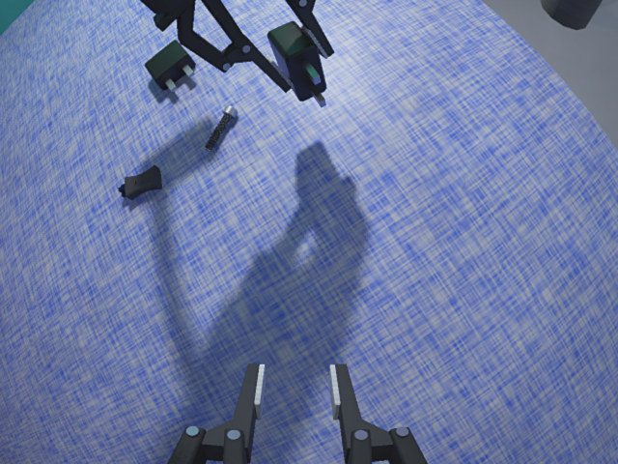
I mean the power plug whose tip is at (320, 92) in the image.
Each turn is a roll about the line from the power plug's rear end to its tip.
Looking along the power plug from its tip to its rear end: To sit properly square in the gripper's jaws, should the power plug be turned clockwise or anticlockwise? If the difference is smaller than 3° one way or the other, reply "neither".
anticlockwise
